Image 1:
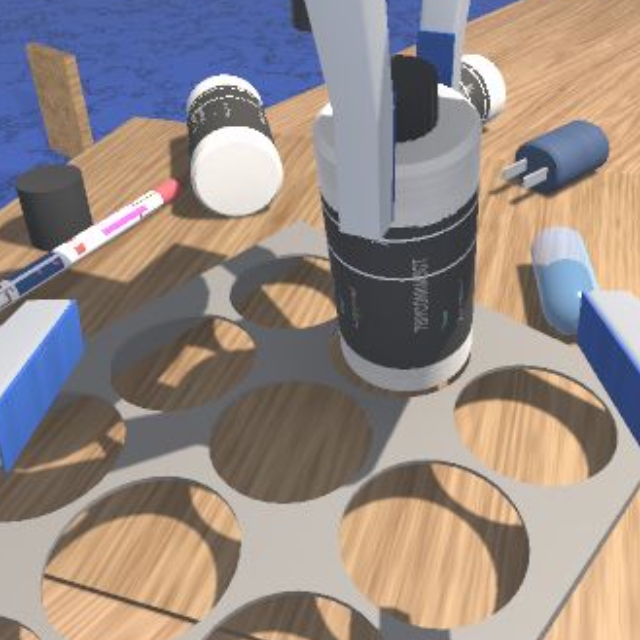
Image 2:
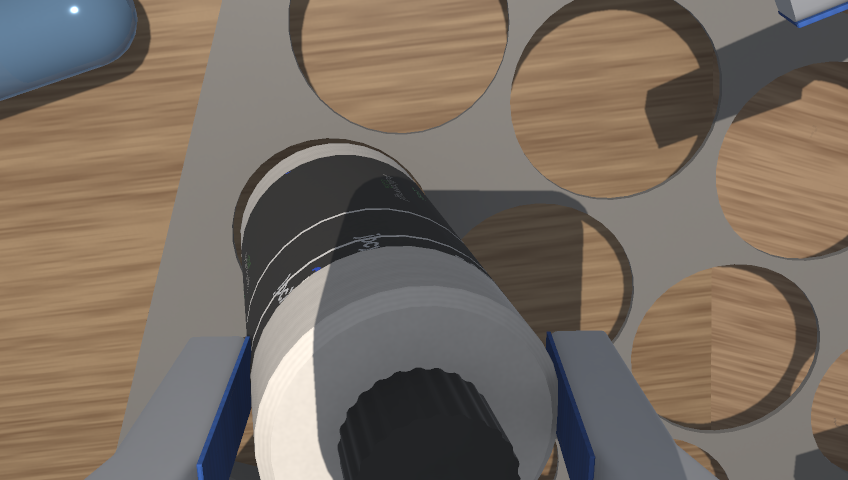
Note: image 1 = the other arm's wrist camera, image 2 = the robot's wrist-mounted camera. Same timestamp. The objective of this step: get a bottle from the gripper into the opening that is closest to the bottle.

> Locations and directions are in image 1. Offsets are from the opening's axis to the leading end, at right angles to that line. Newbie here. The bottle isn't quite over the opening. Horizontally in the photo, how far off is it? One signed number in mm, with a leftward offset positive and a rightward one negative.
-2.2 mm
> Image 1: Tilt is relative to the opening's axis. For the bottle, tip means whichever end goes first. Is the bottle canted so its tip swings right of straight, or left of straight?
Right
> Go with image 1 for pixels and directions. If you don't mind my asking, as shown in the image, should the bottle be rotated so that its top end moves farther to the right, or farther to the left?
Its top end should move 3° farther to the right.
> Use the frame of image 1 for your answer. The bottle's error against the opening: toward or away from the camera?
Toward
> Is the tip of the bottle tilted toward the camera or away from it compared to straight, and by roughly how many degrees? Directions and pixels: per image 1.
Away from the camera, 11°
